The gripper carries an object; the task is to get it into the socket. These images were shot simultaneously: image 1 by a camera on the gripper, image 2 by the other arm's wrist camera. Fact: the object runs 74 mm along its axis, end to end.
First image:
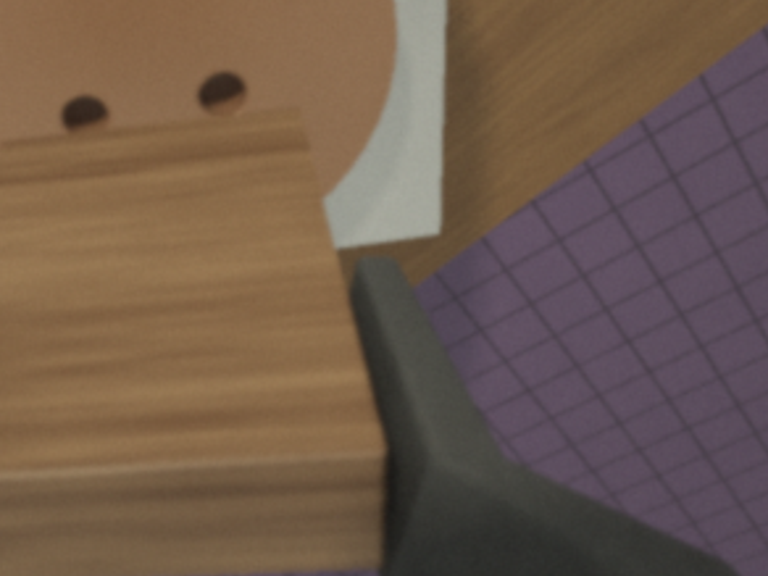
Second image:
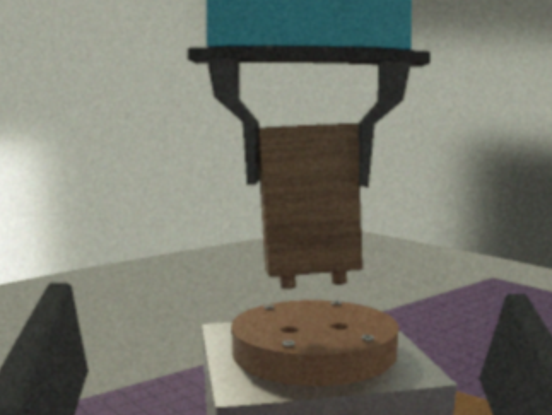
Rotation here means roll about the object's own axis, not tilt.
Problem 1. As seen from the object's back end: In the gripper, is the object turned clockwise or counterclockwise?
Counterclockwise

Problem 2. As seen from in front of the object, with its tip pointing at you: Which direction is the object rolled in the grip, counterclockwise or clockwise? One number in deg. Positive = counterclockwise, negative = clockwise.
-11
